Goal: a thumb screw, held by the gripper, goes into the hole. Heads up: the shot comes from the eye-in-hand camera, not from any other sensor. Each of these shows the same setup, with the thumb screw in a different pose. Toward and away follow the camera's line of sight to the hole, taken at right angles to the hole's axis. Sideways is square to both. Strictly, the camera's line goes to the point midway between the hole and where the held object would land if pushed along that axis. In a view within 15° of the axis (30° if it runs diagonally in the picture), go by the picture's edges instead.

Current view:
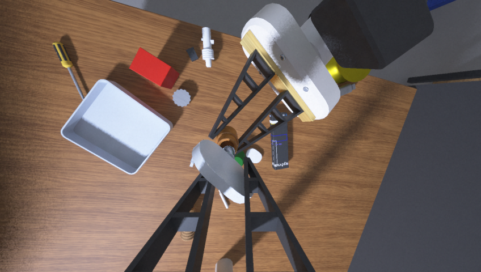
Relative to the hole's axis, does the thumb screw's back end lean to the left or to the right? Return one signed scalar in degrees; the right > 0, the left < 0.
-5

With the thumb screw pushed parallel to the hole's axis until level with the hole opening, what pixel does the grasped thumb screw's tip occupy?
(228, 151)

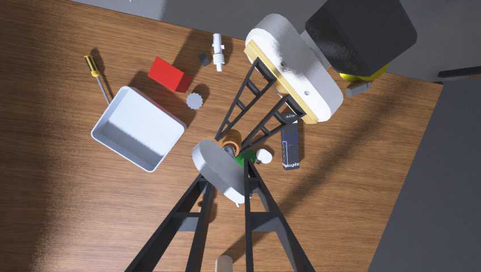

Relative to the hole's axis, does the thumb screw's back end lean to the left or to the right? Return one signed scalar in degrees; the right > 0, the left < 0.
0

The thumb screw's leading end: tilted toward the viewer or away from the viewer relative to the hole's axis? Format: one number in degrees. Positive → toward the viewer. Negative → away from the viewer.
0

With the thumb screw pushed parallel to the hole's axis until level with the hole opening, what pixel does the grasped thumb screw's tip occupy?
(229, 146)

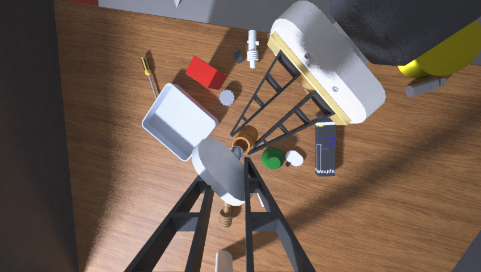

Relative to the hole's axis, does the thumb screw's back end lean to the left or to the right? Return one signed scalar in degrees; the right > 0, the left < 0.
0

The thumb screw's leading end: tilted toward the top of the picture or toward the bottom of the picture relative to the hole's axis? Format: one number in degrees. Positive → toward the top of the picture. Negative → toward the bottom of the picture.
0

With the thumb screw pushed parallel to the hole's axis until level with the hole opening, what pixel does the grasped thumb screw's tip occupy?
(240, 146)

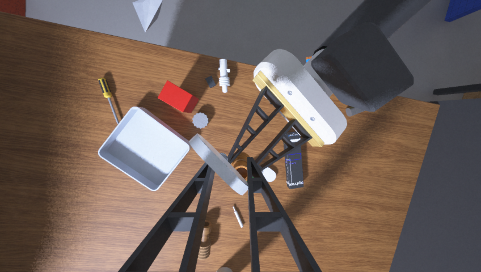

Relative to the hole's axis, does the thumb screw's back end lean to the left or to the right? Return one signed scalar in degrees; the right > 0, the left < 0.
4

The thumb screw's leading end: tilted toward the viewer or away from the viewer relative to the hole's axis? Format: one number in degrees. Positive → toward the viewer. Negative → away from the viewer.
-16

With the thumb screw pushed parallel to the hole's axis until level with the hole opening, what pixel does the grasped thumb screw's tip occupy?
(222, 154)

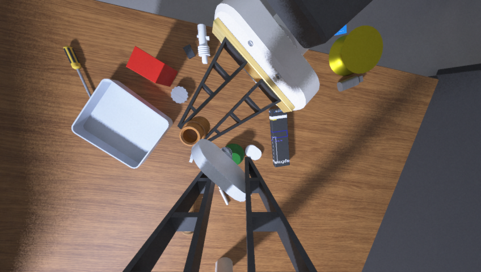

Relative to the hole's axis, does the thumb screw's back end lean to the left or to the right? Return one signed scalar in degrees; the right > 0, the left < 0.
1

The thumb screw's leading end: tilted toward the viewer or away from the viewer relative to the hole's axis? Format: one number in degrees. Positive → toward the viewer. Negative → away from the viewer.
-5

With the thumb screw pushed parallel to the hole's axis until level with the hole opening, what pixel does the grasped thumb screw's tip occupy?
(225, 151)

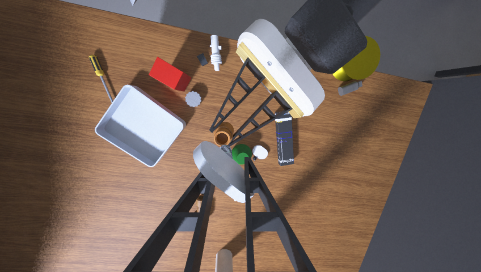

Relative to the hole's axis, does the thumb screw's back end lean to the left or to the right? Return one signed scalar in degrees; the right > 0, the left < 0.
8

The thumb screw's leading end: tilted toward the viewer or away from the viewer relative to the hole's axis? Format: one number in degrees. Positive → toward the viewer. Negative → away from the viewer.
1

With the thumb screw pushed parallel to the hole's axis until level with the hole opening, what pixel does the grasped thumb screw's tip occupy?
(228, 137)

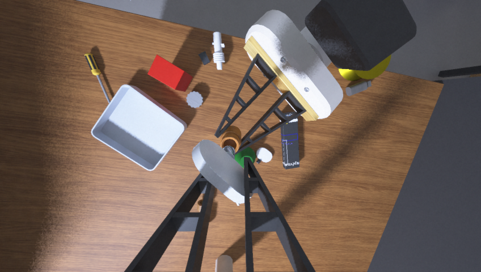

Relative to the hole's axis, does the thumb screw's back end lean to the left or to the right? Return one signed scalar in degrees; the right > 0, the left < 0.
0

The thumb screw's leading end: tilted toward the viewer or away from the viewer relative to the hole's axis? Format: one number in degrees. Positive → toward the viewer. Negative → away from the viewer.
0

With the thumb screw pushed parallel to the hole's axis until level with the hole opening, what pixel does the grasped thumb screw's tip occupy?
(229, 145)
